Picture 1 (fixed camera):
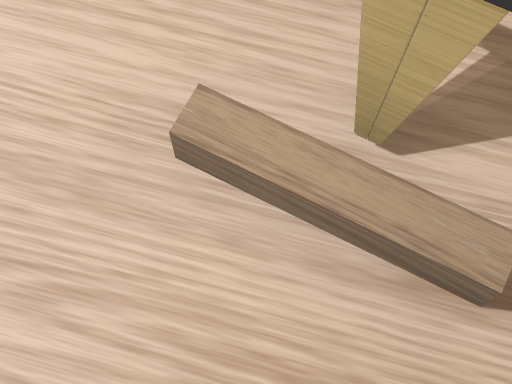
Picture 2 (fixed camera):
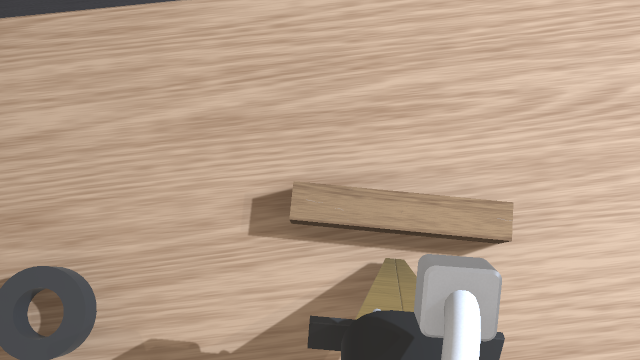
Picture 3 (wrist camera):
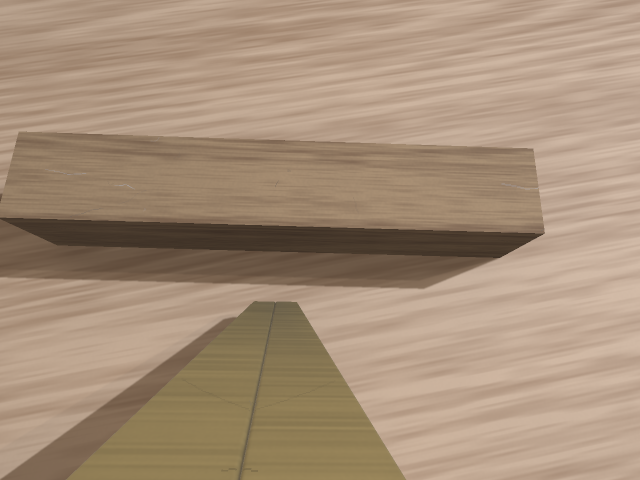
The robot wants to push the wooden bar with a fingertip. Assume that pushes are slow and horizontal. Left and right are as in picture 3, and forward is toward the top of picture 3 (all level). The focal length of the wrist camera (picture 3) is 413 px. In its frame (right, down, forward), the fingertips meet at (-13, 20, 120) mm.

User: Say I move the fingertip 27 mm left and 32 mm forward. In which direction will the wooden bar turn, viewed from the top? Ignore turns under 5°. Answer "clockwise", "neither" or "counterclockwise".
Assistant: clockwise
